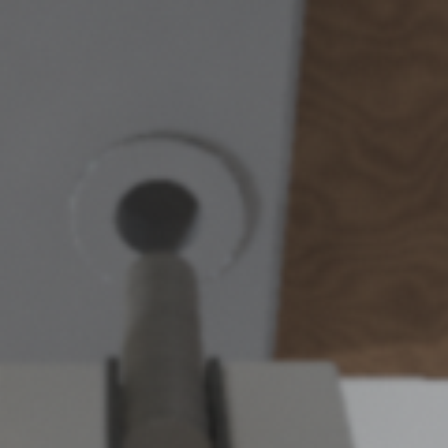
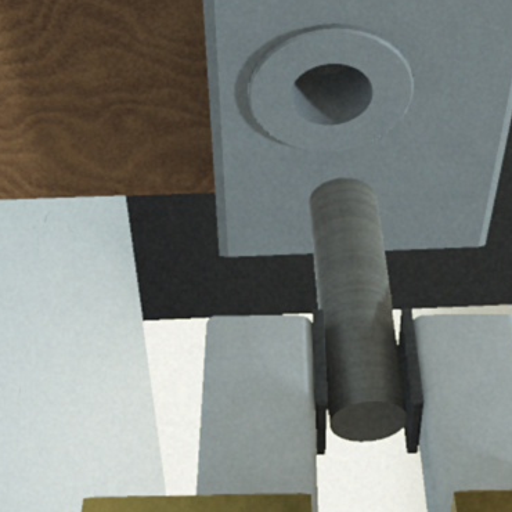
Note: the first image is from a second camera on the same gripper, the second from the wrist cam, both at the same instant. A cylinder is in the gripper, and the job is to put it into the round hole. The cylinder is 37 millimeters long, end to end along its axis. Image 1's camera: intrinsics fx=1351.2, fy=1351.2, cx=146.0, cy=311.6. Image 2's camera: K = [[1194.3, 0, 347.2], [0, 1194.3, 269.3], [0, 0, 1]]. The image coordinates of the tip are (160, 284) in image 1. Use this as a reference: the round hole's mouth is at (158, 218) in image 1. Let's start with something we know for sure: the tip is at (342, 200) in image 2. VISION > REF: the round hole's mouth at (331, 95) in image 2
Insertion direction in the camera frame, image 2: [-0.09, -0.78, 0.62]
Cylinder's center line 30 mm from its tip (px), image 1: (164, 417)
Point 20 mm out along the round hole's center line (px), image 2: (342, 190)
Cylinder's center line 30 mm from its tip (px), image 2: (362, 374)
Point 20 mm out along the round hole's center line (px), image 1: (160, 287)
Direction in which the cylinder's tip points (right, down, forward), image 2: [-0.09, -0.78, 0.62]
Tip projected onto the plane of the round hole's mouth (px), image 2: (331, 100)
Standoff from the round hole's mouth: 21.0 mm
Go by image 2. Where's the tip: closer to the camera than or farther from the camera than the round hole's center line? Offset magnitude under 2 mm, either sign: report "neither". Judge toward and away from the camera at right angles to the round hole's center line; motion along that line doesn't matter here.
neither
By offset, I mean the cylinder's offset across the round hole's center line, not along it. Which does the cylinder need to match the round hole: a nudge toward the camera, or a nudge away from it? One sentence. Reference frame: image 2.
It needs a nudge toward the camera.
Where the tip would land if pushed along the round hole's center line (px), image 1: (158, 211)
